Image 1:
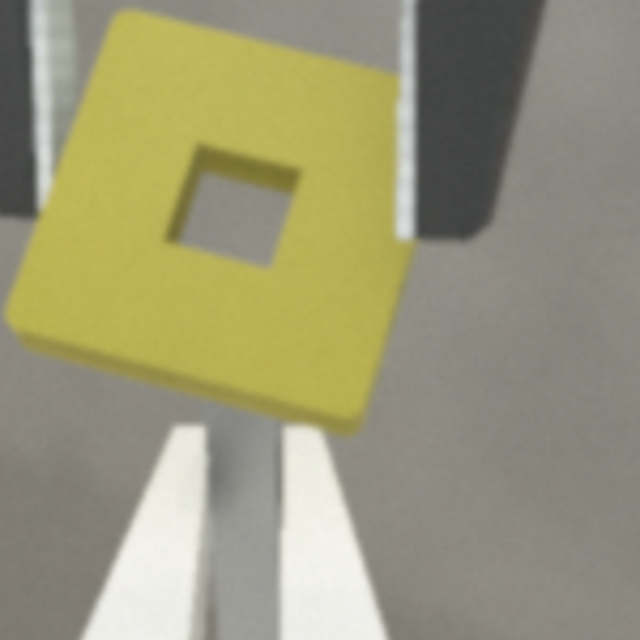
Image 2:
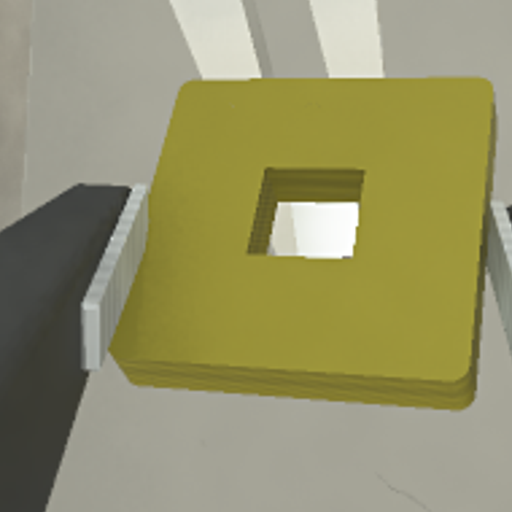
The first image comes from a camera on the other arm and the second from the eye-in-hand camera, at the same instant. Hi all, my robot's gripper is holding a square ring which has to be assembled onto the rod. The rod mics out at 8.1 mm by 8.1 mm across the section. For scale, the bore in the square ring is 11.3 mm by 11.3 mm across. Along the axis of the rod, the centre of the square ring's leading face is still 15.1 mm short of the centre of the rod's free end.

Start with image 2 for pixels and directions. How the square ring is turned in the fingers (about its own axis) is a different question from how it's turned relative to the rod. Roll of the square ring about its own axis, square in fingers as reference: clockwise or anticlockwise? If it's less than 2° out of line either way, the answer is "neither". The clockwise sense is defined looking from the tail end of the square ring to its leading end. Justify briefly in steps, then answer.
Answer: Across its leading end, its midline runs from [162, 239] to [487, 251]
Square in the fingers, that would run from [159, 255] to [488, 233]
So it's rolled about 7° clockwise
=> clockwise
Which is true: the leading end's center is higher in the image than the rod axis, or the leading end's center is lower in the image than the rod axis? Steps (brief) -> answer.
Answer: Leading end at [318, 245], rod at [326, 225]
Gap along the axis ≈ 15.1 mm
Pushed straight on, it lands at [330, 243]
Its miss has a component of 17.7 px toward the bottom of the picture
Scale that way ≈ 8.12 px/mm
Offset = 17.7 / 8.12 = 2.2 mm
=> lower
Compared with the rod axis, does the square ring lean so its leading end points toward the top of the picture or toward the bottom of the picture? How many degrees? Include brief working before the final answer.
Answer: Leading end at [318, 245]
10 mm back along its center line: [300, 193]
If it were straight, that would be at [308, 246]
The difference has a component of 52.9 px toward the top of the picture
At about 9.69 px/mm, that's 52.9 / 9.69 = 5.5 mm
Its tail end leans asin(5.5 / 10) = 33° that way, so its leading end points toward the bottom of the picture
=> 33° down
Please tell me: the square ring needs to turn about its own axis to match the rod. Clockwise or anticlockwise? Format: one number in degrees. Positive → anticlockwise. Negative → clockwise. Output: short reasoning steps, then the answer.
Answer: Across its leading end, its midline runs from [162, 239] to [487, 251]
Matched to the rod, that would run from [158, 268] to [486, 220]
So it's rolled about 12° clockwise
=> 12
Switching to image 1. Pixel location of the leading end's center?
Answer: [238, 232]
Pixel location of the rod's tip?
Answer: [242, 361]
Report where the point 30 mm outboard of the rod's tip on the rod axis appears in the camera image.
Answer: [230, 113]
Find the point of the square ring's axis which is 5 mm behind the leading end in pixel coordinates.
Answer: [234, 212]
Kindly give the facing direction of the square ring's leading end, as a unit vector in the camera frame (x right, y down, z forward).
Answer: [0.04, 0.27, 0.96]
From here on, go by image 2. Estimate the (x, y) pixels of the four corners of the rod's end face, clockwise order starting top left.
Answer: [290, 197], [354, 188], [364, 253], [299, 262]
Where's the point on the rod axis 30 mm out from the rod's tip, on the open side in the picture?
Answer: [298, 224]
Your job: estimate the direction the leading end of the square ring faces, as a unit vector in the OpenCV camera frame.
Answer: [0.24, 0.61, 0.76]
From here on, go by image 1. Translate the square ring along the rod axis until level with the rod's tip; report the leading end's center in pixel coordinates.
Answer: [243, 349]
